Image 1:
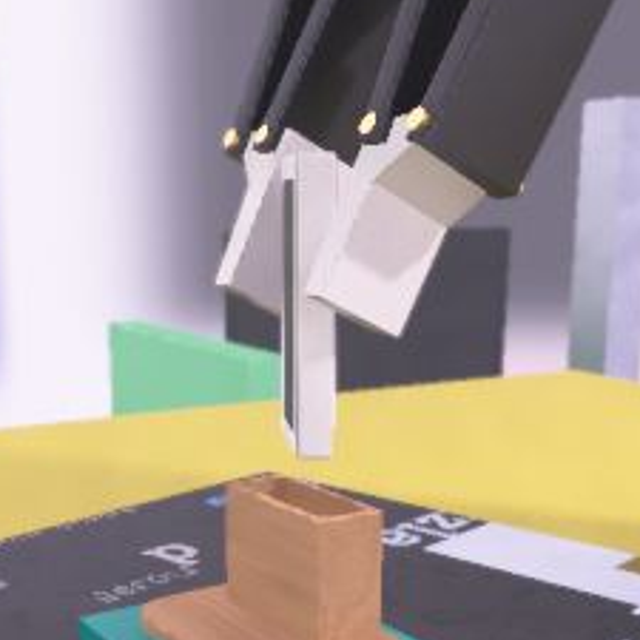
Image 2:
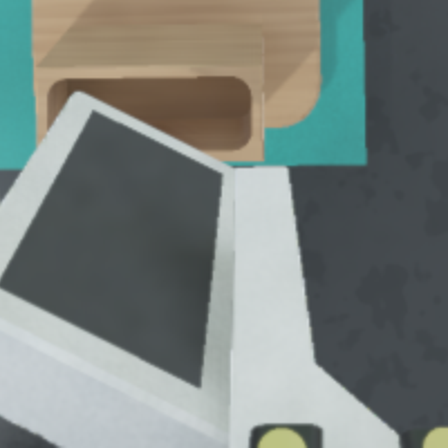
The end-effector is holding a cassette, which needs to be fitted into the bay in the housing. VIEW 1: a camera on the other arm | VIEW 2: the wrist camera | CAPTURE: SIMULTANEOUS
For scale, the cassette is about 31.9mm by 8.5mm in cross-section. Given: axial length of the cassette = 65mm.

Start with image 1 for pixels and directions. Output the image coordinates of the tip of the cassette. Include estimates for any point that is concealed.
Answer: (306, 444)
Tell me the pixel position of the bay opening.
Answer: (300, 495)
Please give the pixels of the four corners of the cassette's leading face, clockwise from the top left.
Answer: (284, 431), (312, 430), (330, 458), (298, 459)
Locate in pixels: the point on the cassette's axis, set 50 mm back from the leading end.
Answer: (307, 226)
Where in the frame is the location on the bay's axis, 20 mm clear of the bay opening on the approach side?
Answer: (300, 412)
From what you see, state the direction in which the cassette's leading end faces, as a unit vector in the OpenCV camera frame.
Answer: [0.01, 0.97, 0.25]
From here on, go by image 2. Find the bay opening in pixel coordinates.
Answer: (149, 114)
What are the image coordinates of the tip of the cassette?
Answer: (150, 153)
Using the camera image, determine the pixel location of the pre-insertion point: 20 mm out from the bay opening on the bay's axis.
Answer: (133, 157)
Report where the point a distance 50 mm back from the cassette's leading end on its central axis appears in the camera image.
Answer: (97, 319)
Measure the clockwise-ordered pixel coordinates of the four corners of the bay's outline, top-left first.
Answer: (46, 78), (251, 75), (252, 150), (47, 153)
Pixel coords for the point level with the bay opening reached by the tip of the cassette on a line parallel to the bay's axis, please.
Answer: (158, 128)
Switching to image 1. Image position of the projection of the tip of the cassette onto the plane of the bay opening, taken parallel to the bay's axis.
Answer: (305, 492)
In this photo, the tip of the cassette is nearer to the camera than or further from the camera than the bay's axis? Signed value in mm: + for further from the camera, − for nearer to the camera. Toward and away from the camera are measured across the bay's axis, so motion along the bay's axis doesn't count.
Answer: 3
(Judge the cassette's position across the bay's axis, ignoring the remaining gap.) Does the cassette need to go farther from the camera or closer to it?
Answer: Closer to the camera, by 3 mm.
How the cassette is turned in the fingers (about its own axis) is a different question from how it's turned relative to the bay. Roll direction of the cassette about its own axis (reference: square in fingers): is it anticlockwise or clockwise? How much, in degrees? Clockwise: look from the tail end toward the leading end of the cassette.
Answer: clockwise, 27.2 degrees
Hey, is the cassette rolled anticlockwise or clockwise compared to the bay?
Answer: clockwise
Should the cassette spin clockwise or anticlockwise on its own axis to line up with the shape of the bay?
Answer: anticlockwise
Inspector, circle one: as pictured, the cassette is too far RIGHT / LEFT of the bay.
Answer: Right
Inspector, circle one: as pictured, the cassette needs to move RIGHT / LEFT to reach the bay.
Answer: Left
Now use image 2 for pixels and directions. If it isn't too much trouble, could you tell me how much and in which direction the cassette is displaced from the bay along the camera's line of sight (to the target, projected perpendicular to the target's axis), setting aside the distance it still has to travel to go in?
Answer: 2 mm away from the camera
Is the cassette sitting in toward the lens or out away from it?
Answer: out
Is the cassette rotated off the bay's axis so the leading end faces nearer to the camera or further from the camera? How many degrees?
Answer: 0.0 degrees
